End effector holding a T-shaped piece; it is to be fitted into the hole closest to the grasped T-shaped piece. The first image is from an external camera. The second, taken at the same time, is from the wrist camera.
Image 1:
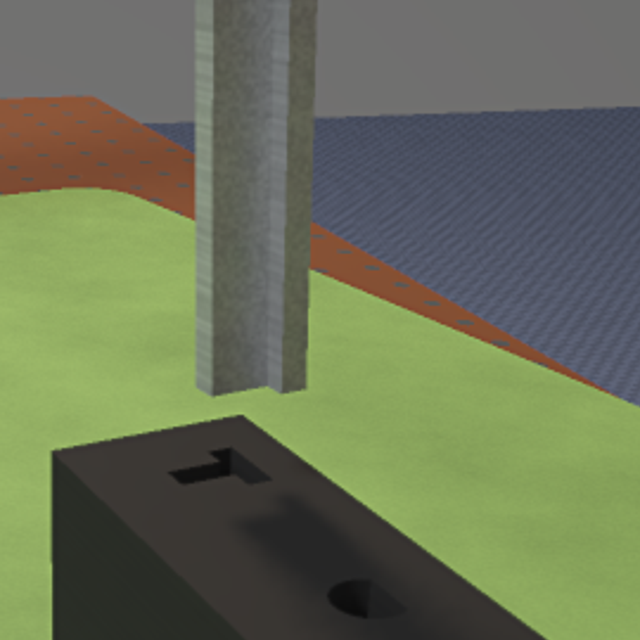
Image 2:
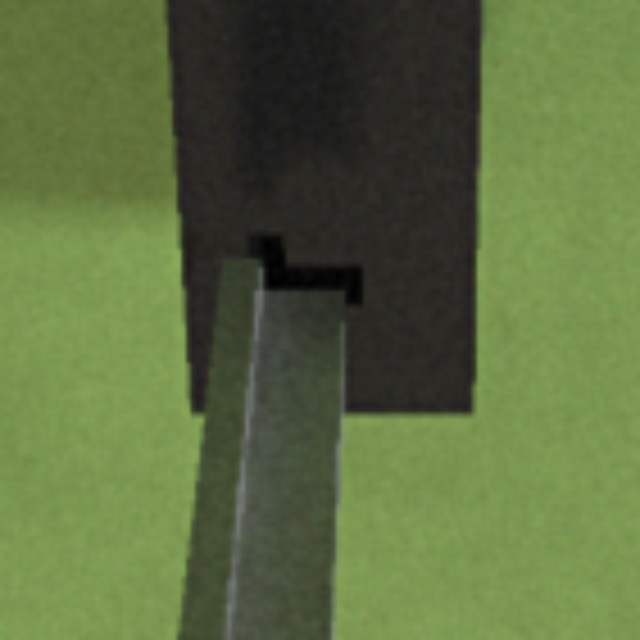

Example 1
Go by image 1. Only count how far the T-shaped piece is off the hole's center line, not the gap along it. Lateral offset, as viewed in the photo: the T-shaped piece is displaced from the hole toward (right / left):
Right
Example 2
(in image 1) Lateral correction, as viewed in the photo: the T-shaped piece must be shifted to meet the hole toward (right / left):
Left
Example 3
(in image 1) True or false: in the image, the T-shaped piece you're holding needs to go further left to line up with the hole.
True
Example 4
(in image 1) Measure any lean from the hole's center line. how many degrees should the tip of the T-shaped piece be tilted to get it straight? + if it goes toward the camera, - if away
-4°
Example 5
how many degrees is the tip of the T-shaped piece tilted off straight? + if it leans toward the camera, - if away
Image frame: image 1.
+4°
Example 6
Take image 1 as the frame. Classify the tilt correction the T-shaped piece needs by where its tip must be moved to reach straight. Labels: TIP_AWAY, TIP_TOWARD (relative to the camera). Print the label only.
TIP_AWAY
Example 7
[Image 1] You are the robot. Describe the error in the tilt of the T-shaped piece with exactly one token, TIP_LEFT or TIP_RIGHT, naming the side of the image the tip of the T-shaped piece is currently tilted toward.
TIP_RIGHT
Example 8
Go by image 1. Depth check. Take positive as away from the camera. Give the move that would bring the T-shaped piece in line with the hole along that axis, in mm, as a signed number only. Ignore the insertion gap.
+3.2
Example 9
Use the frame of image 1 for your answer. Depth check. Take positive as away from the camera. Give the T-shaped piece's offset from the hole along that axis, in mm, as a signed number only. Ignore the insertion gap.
-3.2
